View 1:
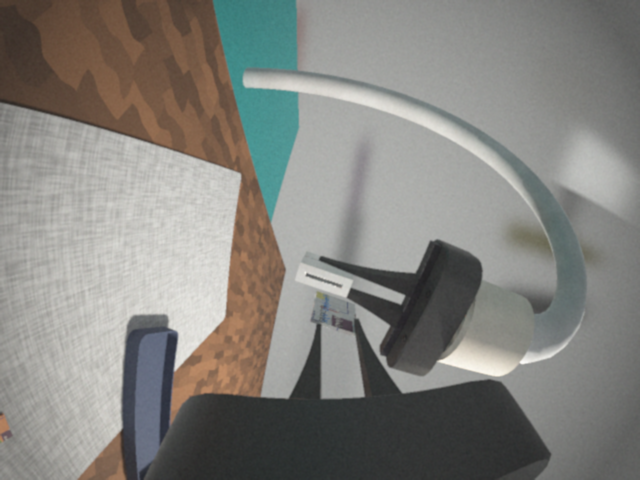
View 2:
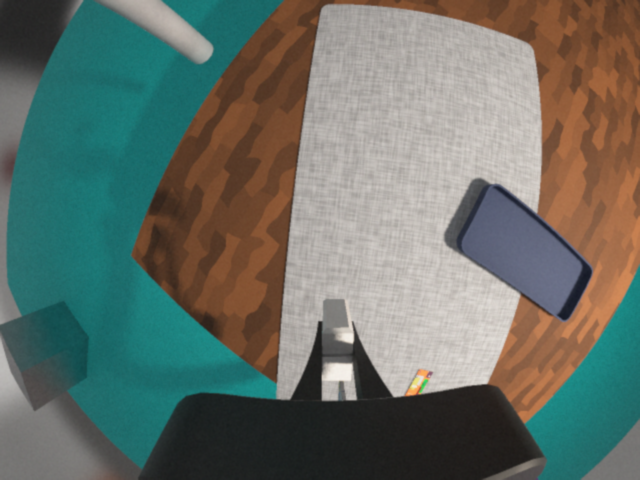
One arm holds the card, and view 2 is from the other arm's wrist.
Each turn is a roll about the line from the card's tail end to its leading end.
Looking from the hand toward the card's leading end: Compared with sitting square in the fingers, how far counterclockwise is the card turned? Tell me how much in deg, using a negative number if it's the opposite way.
-22
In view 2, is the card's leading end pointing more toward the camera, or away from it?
Toward
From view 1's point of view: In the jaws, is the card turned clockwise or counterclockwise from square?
Clockwise
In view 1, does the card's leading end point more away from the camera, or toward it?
Away
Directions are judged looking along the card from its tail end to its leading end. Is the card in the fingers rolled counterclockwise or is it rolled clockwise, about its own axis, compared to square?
Clockwise
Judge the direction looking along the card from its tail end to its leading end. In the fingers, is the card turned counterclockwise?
No
